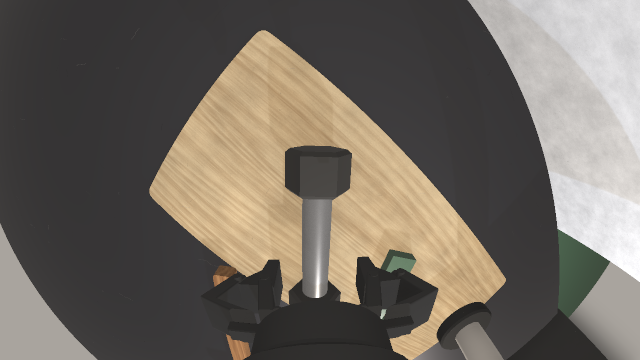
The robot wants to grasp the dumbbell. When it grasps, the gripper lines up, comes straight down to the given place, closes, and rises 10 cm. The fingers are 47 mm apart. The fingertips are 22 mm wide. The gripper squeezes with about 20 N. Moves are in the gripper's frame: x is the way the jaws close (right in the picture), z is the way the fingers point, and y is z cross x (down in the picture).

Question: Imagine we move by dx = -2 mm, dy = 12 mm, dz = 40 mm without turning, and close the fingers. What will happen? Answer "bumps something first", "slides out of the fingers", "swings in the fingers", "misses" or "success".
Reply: misses

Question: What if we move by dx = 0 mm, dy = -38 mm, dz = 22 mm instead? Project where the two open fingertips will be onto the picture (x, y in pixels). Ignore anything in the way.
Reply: [280, 206] and [353, 204]

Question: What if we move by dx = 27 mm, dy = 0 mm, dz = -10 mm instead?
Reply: [325, 283] and [402, 276]

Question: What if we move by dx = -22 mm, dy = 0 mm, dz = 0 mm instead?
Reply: [247, 272] and [321, 273]

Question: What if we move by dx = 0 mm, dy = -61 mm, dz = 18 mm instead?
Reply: [276, 171] and [354, 169]
